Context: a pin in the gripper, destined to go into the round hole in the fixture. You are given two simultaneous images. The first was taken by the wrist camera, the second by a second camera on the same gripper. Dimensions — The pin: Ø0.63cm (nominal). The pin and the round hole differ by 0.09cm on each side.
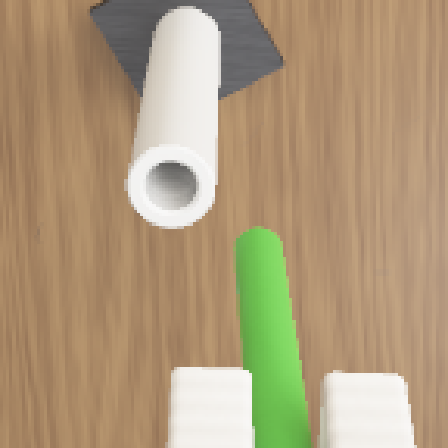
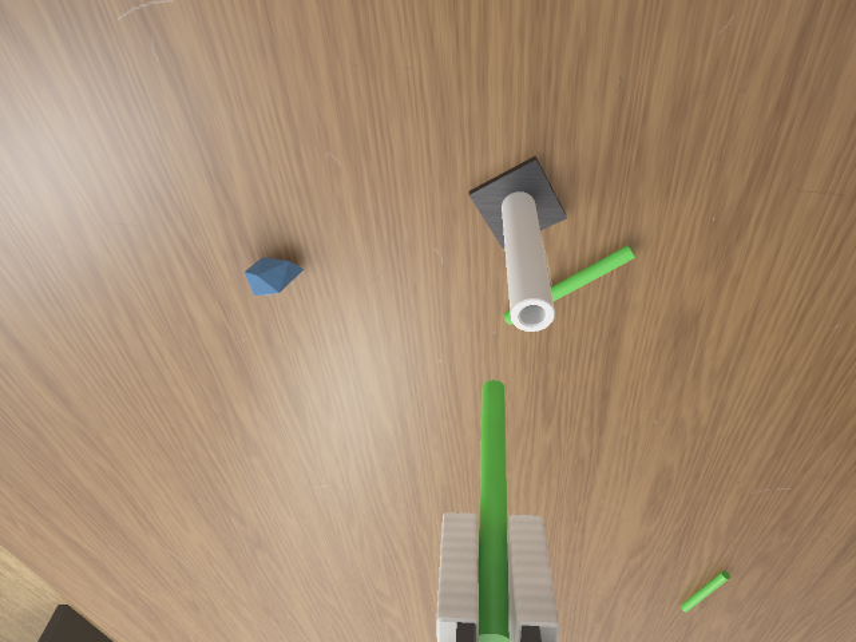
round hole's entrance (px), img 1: [170, 187]
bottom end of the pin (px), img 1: [258, 250]
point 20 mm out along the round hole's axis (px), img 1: [163, 252]
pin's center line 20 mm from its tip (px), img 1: [267, 330]
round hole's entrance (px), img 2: [532, 316]
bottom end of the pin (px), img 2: [493, 387]
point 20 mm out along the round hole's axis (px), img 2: [538, 361]
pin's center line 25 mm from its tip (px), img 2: [493, 465]
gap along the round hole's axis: 26.2 mm
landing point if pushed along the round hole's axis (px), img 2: [491, 325]
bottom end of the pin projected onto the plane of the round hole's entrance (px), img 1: [254, 164]
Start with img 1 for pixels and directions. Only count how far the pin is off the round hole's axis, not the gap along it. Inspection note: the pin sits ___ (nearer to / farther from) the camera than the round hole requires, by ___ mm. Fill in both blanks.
Nearer to, 4.5 mm
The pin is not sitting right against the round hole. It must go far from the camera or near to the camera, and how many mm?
Far from the camera, by 4.5 mm.
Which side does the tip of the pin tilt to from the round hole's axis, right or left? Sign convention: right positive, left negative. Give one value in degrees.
-2
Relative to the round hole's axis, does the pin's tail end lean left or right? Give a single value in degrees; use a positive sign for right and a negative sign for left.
2
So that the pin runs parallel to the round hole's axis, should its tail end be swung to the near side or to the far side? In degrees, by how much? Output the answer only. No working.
2° to the far side
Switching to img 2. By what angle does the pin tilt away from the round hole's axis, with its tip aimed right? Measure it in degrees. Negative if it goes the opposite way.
2
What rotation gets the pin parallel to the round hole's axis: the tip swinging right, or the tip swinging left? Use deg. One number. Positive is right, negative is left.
-2
